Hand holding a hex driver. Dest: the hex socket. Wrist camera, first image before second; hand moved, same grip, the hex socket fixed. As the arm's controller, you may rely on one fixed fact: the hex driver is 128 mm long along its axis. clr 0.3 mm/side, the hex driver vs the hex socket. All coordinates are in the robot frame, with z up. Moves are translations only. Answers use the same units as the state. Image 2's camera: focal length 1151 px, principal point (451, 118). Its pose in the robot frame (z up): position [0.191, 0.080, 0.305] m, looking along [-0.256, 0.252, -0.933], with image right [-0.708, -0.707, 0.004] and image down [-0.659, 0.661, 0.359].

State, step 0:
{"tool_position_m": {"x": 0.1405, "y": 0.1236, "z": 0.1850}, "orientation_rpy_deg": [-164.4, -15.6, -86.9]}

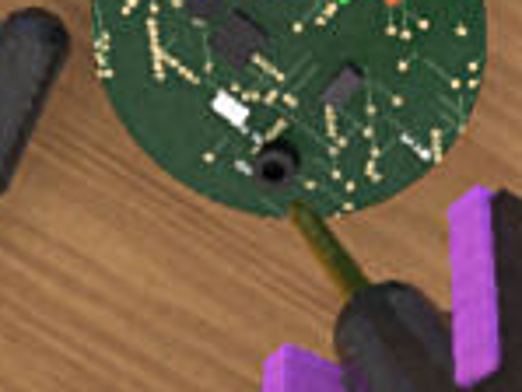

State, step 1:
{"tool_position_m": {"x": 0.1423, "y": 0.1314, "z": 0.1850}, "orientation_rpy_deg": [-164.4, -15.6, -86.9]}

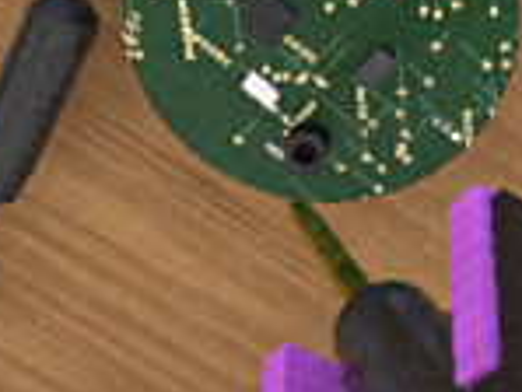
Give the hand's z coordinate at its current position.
0.1850
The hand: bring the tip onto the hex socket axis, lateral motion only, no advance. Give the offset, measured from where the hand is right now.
{"x": 0.0023, "y": 0.0000, "z": 0.0000}
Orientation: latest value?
[-164.4, -15.6, -86.9]
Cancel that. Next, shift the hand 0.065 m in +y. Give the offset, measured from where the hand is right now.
{"x": 0.0000, "y": 0.0650, "z": 0.0000}
